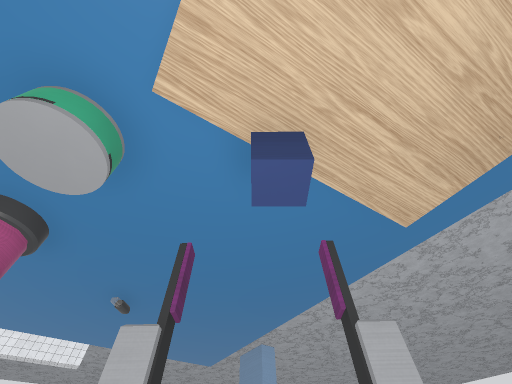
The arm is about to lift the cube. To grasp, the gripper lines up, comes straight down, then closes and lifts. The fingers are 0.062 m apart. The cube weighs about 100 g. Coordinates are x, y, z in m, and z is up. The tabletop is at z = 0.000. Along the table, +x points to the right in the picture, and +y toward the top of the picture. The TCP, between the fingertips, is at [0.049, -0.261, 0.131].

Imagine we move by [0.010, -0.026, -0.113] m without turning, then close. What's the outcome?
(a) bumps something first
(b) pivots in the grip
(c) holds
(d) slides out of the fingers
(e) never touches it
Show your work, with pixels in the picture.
Open fingertips: [232, 166] and [299, 165]
Their height above the table: 0.018 m
Way in: a finger hits the cube at [307, 180].
Answer: a

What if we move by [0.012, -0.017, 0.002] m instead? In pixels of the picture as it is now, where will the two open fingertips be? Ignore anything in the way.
[221, 272] and [338, 270]

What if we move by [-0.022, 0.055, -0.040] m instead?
[144, 107] and [275, 105]
